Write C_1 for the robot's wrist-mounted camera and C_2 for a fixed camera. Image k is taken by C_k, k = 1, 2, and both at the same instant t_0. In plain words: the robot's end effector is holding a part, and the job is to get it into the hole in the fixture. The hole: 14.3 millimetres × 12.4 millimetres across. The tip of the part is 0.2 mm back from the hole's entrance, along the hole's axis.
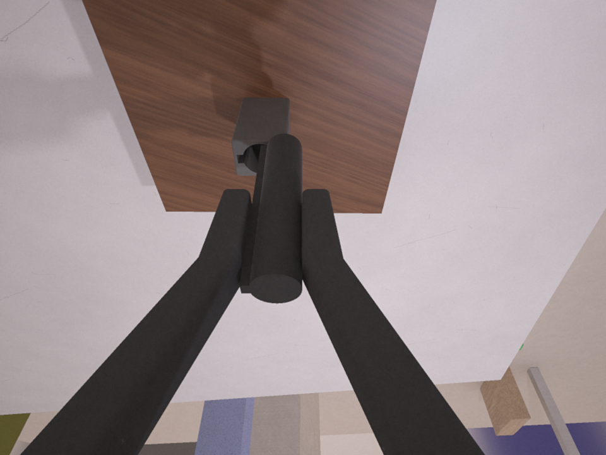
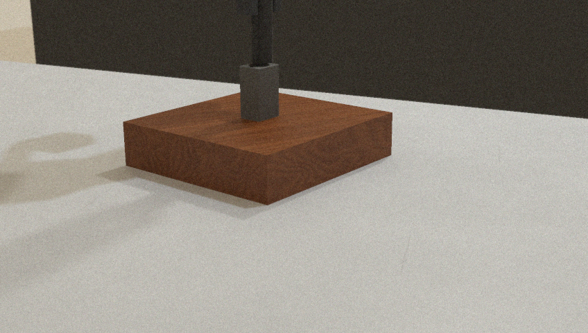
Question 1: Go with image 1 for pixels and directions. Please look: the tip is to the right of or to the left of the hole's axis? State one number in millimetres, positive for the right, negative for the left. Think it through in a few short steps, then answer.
Tip at (284,149), hole at (260,159)
Gap along the axis ≈ 0.2 mm
Pushed straight in, it lands at (284,148)
Its miss has a component of 22.6 px to the right
Scale that way ≈ 2.94 px/mm
Offset = 22.6 / 2.94 = 7.7 mm
So: 7.7

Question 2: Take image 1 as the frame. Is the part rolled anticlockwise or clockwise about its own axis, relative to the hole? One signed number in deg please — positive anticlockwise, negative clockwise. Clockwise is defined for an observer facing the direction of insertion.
1

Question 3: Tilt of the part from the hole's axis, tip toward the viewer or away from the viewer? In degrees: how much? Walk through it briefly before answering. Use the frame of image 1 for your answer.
Tip at (284,149)
50 mm back along its center line: (276,270)
If it were straight, that would be at (276,270)
The difference has a component of 0.1 px away from the viewer
At about 2.55 px/mm, that's 0.1 / 2.55 = 0.0 mm
Its tail end leans asin(0.0 / 50) = 0° that way
So: 0°

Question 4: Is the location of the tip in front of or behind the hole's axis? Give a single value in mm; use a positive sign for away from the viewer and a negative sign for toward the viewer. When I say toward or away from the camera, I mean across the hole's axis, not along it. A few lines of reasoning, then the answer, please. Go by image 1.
Image 1: tip at (284,149), hole at (260,159)
Image 2: tip at (263,61), hole at (259,65)
Let g be the gap along the axis, d the offset away from image 1's camera, and s the offset to the right in image 1
s ≈ 7.7 mm
In image 1 it looks -4.7 mm out along the axis: 0.58 g + 0.81 d - 0.05 s = -4.7
In image 2 it looks 1.8 mm out along the axis: 0.98 g - 0.14 d + 0.12 s = 1.8
Solving: g = 0.1 mm, d = -5.4 mm
So: -5.4

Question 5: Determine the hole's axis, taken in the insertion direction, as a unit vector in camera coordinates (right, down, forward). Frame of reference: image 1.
[0.00, -0.73, 0.69]

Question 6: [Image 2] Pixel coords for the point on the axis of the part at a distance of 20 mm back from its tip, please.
(262,27)

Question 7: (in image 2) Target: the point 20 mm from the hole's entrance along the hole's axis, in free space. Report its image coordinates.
(258,30)

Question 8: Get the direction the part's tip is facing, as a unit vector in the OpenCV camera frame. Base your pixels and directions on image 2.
[0.00, 0.96, 0.29]

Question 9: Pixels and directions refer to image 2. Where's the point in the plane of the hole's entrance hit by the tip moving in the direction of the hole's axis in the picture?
(263,62)

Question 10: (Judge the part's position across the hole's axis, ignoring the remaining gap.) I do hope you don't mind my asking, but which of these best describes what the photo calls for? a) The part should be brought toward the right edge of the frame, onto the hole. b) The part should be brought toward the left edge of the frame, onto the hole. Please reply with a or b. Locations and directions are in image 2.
b
